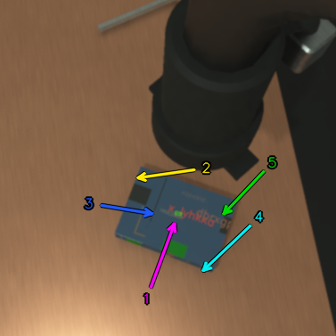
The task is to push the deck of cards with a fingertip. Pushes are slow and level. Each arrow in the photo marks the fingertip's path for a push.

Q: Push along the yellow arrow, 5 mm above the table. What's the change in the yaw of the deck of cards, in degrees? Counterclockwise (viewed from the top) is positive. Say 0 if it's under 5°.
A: 14

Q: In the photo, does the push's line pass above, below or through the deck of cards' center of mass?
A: Above it

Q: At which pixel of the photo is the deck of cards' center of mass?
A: (176, 219)

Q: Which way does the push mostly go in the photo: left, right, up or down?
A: left

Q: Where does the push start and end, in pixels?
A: From (194, 169) to (138, 177)
